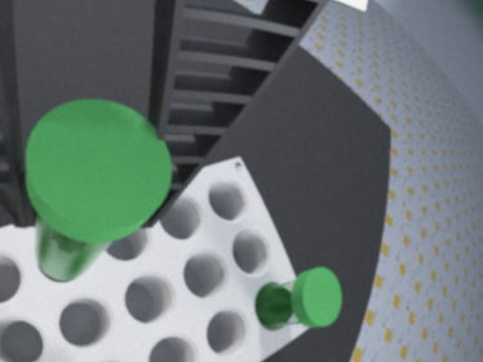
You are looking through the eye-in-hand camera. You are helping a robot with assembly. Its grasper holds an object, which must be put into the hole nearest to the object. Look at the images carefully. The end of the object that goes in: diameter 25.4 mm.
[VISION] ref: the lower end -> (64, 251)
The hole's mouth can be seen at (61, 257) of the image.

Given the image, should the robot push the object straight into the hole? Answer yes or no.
No. Tilt the object's top 2° to the left, pivoting on its lower end. Move the object 5.0 mm toward the top of the picture. Then guide it straight in.
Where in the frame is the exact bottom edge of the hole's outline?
(61, 282)
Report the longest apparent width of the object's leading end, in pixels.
54 px
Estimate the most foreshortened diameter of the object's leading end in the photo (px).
51 px
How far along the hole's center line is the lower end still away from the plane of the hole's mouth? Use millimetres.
Unclear from nearly end-on: probably 19 to 38 mm. A side view would settle it.
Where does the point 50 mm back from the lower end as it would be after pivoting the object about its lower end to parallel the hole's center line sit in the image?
(73, 211)
